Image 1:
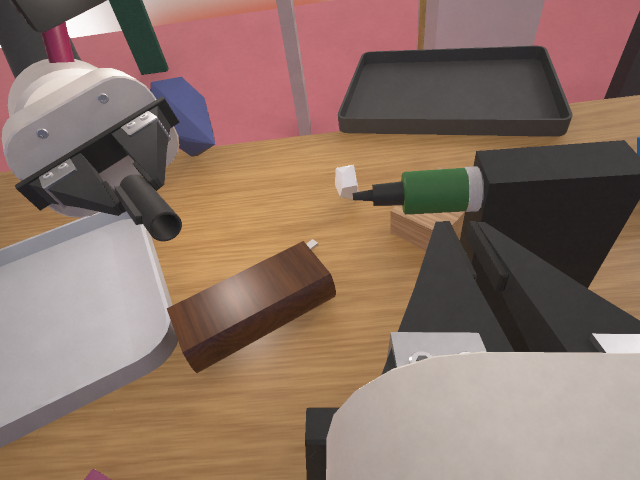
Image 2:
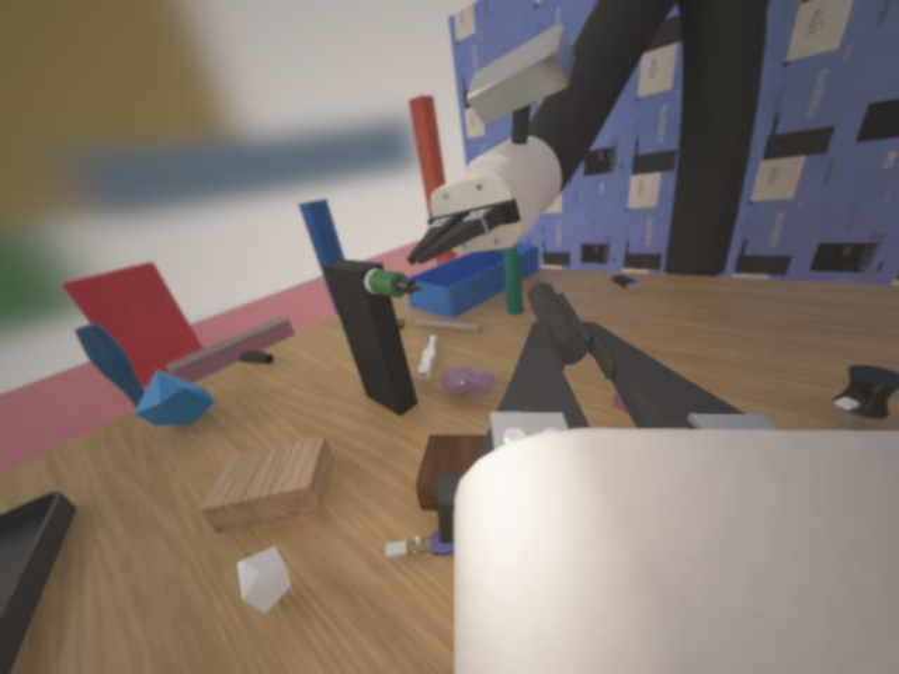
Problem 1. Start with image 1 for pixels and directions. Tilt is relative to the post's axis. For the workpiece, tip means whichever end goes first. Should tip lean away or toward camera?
away
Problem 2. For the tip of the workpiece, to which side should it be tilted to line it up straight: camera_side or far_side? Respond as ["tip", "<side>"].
["tip", "far_side"]
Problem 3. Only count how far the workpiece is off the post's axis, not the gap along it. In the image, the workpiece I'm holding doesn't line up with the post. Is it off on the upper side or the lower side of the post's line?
lower
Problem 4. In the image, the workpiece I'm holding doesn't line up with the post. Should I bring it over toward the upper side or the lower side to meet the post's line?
upper
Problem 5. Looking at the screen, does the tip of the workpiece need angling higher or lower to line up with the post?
Higher
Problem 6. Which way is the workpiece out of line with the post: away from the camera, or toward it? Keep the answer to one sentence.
It is out of line toward the camera.
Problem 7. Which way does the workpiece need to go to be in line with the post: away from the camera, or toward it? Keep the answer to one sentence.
It needs to go away from the camera.
